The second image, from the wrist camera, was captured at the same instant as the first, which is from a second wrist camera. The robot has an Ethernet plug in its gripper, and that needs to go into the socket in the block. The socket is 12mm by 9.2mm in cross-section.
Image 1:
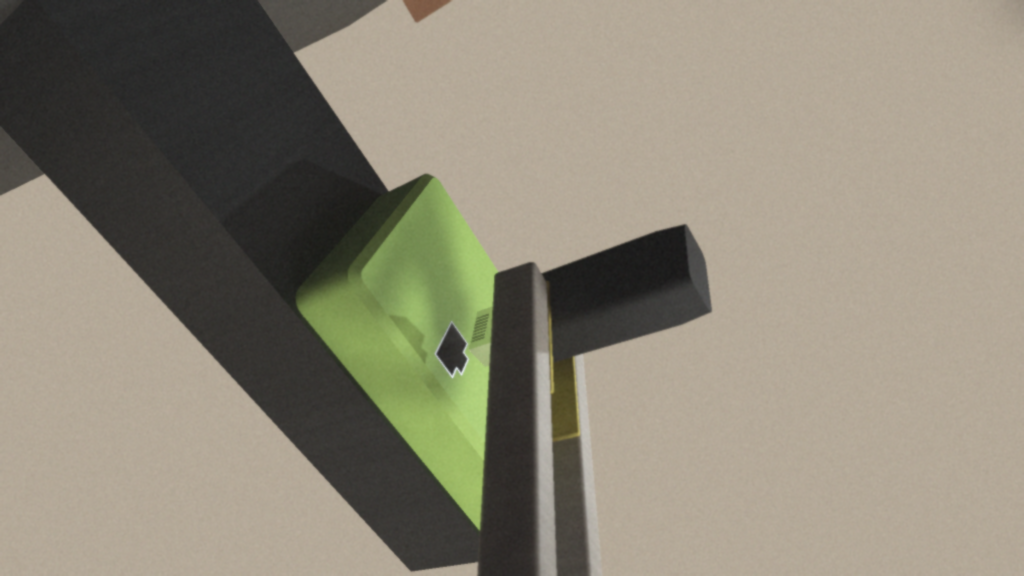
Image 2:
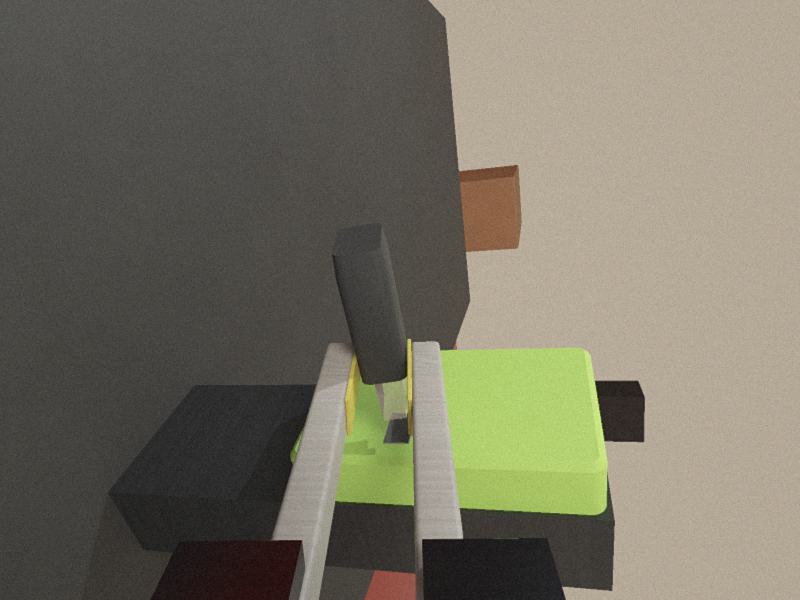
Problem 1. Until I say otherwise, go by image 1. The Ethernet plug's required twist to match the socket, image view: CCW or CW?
CW

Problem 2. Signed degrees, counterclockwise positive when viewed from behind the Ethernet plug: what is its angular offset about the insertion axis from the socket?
+11.8

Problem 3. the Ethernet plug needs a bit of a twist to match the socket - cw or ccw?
cw
